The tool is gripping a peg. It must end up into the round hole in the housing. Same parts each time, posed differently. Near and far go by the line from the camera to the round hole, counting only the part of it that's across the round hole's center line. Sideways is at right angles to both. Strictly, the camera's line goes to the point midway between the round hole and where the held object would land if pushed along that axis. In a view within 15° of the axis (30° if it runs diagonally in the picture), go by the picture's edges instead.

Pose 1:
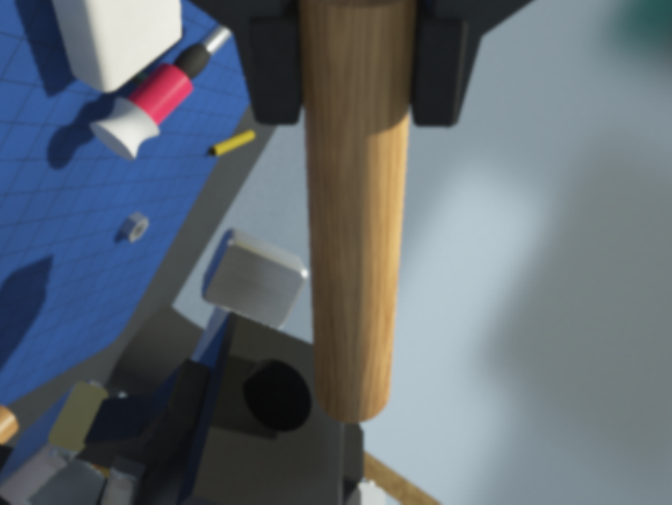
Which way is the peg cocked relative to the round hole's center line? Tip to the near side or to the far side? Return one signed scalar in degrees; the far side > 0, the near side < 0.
+17
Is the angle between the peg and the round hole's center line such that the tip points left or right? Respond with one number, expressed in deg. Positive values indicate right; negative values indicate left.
+24
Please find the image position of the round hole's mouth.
[278, 393]
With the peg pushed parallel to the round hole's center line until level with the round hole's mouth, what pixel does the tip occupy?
[329, 413]

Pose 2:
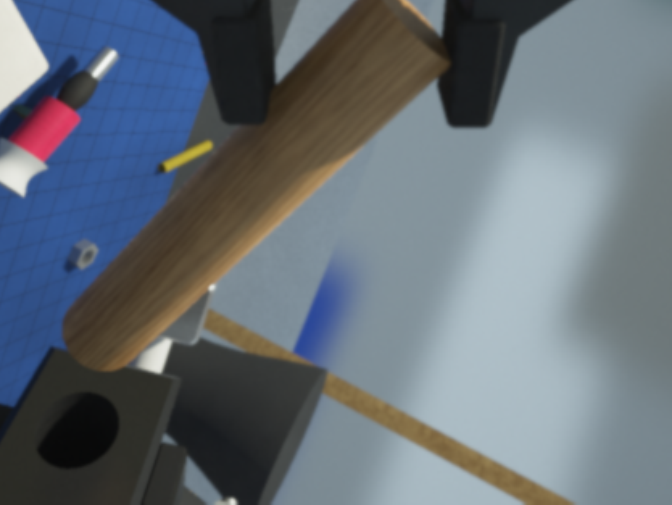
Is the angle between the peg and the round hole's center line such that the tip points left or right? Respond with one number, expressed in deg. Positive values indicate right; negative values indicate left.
-22
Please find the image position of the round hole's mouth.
[78, 428]
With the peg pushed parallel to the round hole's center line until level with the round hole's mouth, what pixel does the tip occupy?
[87, 409]

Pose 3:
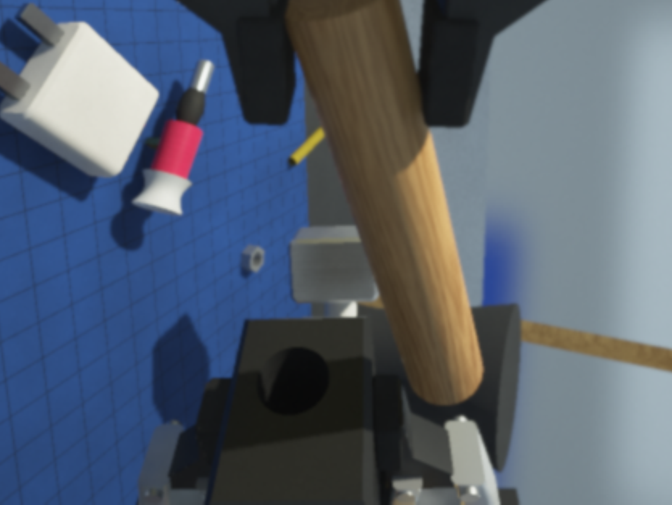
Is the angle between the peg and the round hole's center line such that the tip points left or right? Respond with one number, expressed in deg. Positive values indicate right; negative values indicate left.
+11
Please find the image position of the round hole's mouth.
[293, 379]
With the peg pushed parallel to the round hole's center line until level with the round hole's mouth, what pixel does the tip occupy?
[444, 377]

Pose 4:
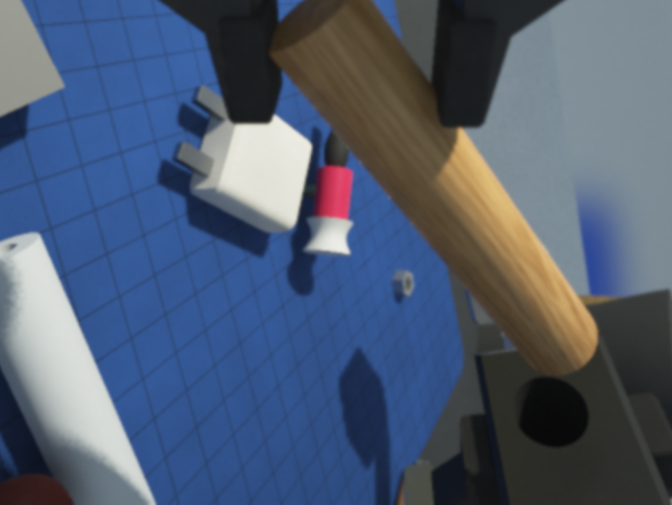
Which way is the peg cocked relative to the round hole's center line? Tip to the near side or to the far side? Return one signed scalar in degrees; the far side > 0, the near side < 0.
+5
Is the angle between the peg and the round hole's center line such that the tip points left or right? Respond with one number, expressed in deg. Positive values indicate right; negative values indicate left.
+18
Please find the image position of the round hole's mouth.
[549, 410]
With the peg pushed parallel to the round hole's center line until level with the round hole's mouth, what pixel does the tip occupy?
[566, 402]

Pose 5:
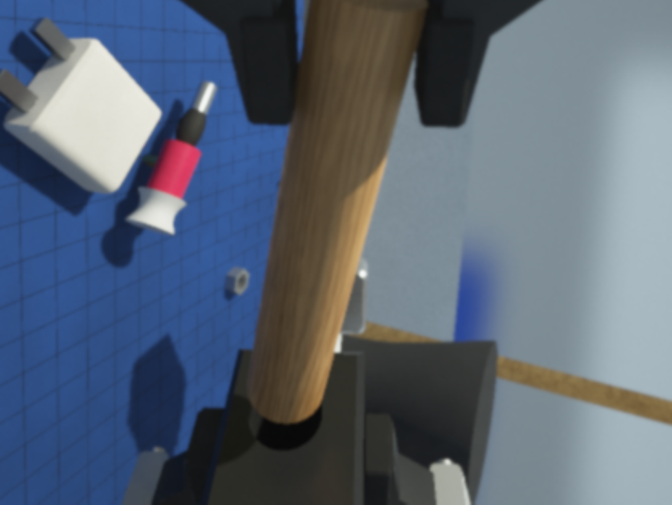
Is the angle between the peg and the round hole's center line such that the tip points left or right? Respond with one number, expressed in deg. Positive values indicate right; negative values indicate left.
-11
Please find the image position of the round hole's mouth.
[286, 413]
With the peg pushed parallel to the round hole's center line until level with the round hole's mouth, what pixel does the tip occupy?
[288, 420]

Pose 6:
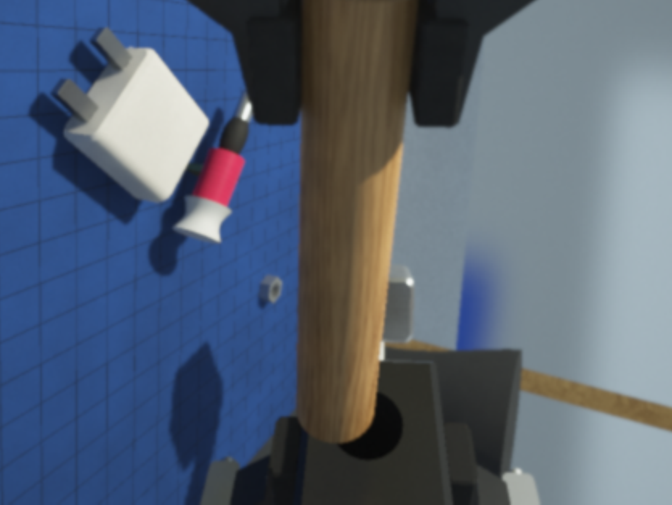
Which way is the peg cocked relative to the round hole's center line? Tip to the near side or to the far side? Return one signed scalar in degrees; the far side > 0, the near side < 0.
-3
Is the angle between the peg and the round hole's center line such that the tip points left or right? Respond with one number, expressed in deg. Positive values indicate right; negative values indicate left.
-3
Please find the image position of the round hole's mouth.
[366, 423]
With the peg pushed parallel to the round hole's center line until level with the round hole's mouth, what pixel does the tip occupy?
[335, 443]

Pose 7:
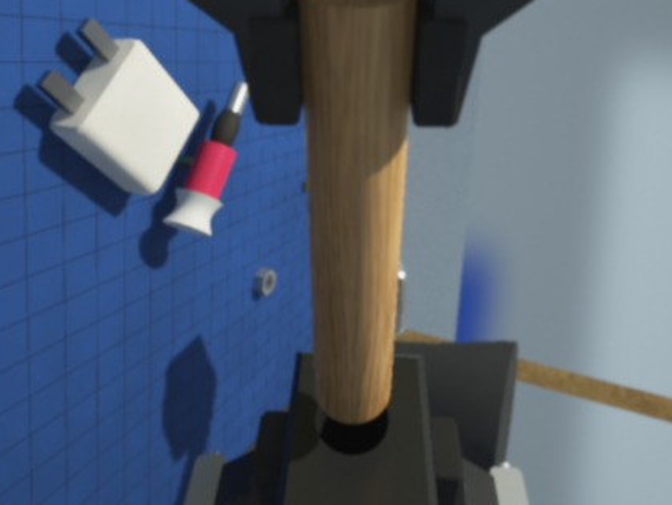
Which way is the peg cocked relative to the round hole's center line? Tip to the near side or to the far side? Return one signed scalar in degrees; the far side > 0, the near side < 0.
0
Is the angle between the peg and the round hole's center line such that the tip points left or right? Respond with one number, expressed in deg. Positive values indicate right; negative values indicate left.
0
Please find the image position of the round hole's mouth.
[352, 417]
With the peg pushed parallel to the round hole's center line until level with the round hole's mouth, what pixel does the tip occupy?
[352, 417]

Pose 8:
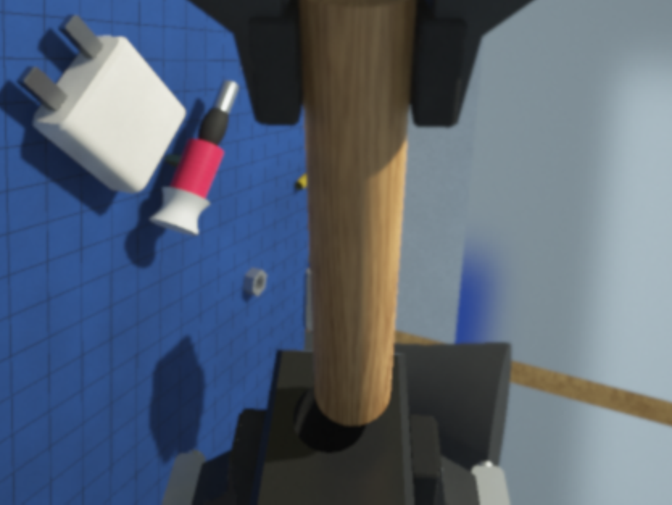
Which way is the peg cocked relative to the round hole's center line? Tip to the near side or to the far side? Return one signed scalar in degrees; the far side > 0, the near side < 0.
0
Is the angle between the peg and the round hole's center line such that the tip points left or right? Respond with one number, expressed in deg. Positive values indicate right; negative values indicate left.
0
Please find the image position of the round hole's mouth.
[330, 415]
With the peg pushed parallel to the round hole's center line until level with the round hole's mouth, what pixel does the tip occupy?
[352, 415]
